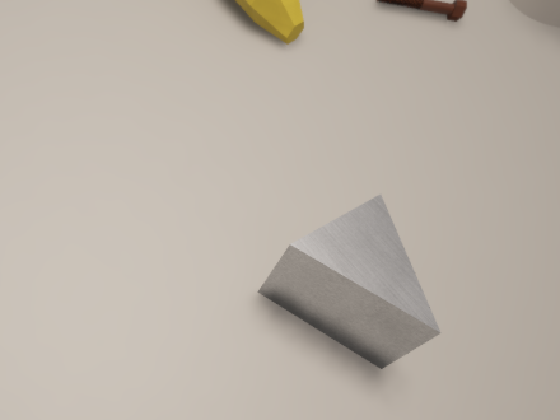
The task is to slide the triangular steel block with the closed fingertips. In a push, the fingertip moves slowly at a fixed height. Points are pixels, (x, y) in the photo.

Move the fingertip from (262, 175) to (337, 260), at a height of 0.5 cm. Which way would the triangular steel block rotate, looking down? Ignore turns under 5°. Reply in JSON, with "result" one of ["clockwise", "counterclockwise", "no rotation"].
{"result": "clockwise"}
